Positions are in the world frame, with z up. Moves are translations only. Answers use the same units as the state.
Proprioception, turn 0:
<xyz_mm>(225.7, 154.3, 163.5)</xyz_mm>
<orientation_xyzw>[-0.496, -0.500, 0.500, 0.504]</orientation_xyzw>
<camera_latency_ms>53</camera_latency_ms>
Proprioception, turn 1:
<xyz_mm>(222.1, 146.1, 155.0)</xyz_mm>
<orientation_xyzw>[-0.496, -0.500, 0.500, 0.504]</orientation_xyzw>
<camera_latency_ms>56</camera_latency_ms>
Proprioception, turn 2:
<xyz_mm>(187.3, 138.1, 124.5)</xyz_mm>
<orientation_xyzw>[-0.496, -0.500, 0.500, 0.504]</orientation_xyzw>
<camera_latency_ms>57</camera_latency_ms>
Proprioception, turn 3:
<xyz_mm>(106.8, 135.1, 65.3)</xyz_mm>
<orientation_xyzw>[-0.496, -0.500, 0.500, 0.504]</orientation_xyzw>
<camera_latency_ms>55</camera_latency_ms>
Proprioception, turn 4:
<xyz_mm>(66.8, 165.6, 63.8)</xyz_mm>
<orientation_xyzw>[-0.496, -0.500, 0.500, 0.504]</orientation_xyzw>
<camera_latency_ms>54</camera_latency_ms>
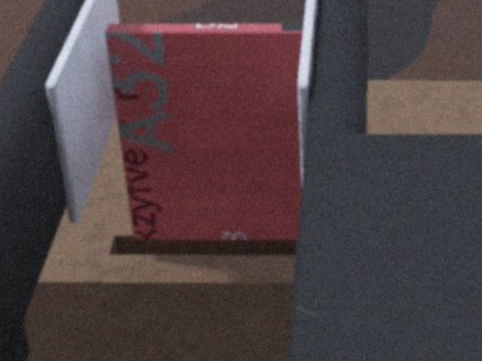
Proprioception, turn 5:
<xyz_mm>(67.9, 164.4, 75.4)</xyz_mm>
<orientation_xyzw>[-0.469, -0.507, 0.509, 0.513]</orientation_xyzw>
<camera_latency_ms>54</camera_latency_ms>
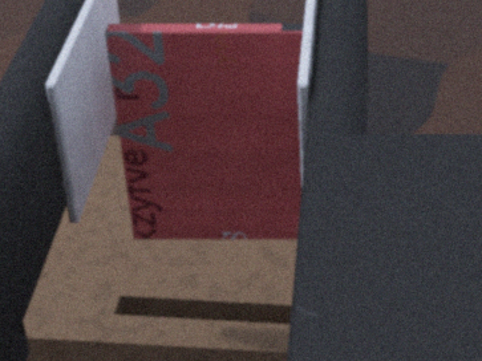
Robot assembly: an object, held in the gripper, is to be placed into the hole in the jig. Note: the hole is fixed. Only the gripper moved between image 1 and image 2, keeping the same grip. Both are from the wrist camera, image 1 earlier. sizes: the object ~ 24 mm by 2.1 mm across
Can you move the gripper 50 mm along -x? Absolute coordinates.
(17.9, 164.4, 75.4)
